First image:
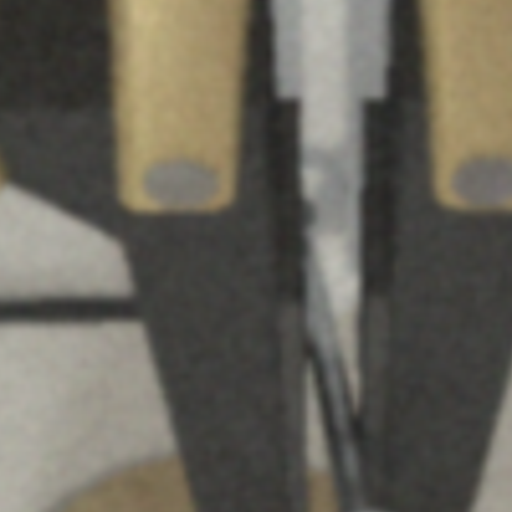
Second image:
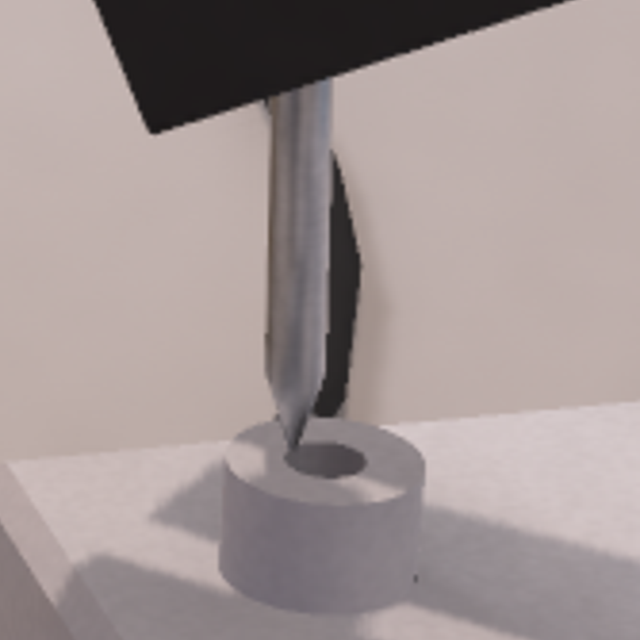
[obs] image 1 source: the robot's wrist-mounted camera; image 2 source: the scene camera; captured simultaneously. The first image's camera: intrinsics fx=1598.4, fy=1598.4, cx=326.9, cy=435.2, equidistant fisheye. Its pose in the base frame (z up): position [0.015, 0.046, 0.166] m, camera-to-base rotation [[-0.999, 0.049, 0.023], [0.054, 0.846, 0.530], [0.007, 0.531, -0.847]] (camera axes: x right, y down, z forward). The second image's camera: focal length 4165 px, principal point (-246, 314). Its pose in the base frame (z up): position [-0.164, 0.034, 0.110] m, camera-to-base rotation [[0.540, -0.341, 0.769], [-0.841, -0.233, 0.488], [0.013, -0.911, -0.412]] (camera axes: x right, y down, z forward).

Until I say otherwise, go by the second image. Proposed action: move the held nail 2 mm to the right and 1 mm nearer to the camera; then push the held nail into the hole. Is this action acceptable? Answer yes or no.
No. Tilt the held nail's back end 2° to the right and 5° further from the camera, pivoting on its tip. Then make that move, and slide it straight in.
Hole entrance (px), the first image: (297, 213)
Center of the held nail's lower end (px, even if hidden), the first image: (298, 230)
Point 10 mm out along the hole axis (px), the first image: (296, 254)
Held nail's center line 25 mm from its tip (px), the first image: (322, 342)
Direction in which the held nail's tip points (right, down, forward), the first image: [-0.10, -0.52, 0.85]
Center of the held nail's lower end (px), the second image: (293, 448)
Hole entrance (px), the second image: (325, 459)
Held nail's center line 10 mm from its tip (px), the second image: (297, 283)
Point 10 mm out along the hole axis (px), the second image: (338, 288)
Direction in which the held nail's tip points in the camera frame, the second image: [0.04, 0.87, 0.49]
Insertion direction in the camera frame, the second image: [-0.01, 0.91, 0.41]
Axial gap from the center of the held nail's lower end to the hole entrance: 0 mm
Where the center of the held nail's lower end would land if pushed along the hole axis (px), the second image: (292, 451)
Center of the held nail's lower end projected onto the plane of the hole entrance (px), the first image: (298, 229)

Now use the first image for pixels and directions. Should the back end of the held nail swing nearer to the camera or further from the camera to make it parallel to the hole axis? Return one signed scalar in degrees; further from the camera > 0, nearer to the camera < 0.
0
